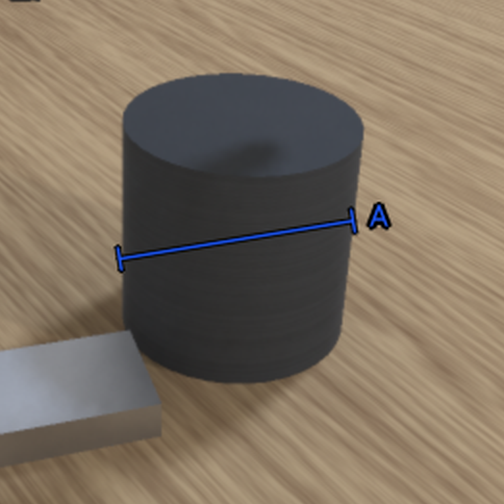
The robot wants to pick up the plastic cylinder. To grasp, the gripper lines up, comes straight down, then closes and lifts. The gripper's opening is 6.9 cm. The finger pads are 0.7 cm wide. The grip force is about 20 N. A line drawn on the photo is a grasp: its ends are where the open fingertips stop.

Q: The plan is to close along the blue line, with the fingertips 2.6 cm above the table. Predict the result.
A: It's held firmly, and lifts cleanly.
